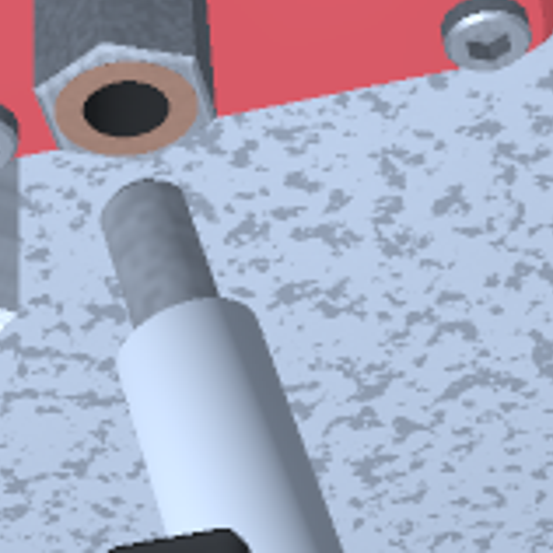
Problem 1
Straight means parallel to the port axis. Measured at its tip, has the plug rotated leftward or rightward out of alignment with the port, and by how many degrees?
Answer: Leftward, 13°
